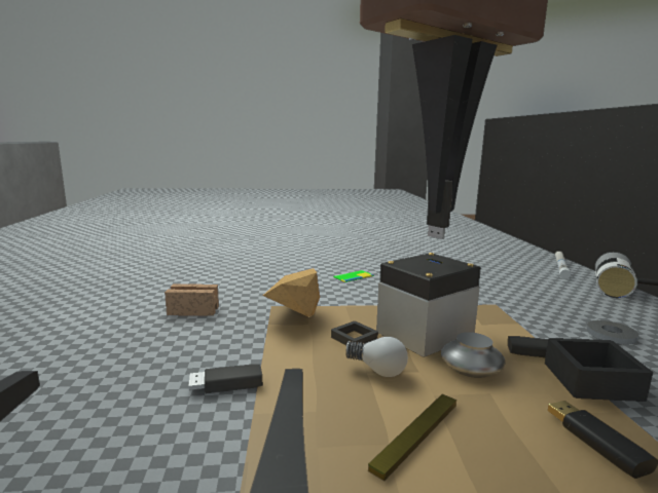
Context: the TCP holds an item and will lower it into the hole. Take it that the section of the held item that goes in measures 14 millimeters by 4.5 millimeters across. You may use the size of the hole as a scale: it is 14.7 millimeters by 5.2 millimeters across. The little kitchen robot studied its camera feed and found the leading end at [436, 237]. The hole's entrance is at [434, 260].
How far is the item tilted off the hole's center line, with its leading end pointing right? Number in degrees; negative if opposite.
0
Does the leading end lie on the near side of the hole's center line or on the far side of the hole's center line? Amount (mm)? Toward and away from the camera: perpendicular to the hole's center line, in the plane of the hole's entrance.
Unclear from this view: probably between 5.0 mm to the near side and 9.0 mm to the far side. I'd look again from closer, or from another side.
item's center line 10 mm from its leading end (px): [437, 224]
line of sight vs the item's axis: 78 degrees
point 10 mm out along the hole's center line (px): [435, 248]
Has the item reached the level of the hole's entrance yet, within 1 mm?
no
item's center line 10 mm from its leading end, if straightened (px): [437, 224]
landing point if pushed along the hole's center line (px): [434, 260]
